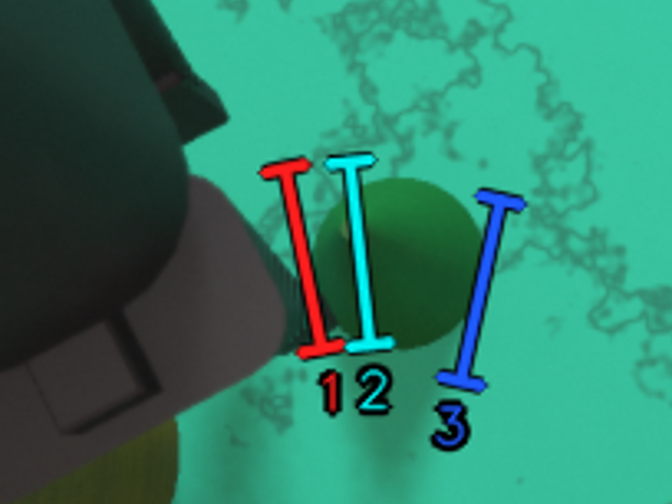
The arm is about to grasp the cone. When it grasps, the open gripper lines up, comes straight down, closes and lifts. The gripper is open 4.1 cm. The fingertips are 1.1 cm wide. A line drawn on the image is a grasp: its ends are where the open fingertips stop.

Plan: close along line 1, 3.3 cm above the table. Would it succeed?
No
